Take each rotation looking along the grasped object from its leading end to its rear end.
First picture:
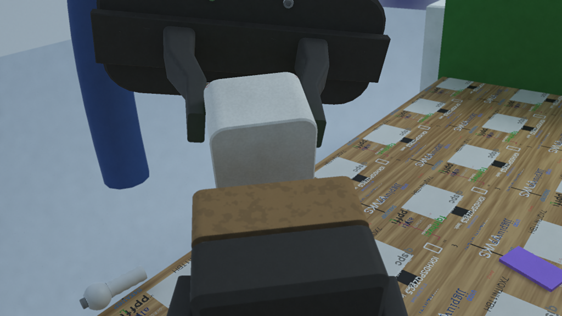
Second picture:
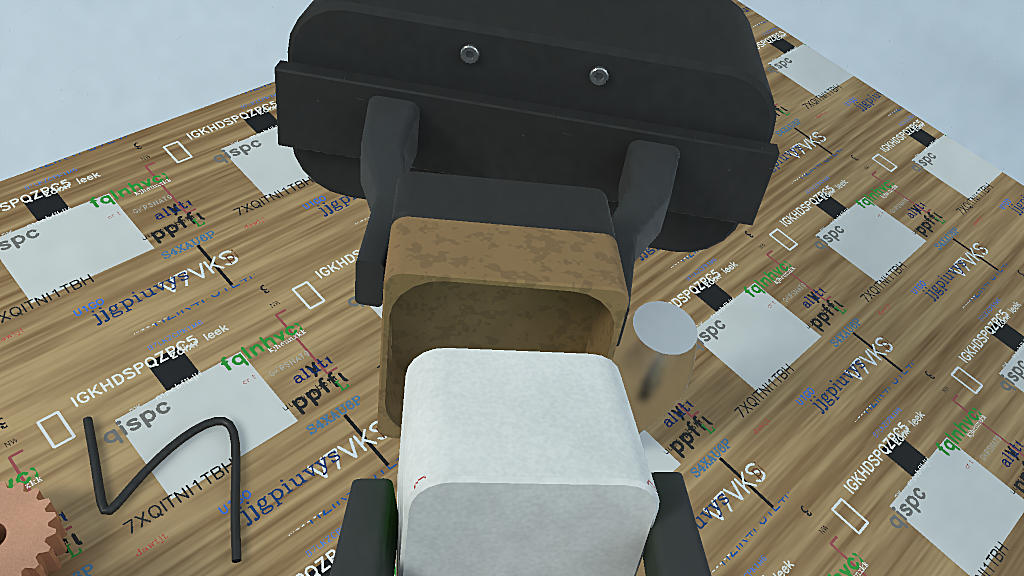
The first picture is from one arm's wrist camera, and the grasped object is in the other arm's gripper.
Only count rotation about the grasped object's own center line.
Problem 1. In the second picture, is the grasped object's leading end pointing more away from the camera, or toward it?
away

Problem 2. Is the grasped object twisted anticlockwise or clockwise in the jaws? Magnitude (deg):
anticlockwise, 9°
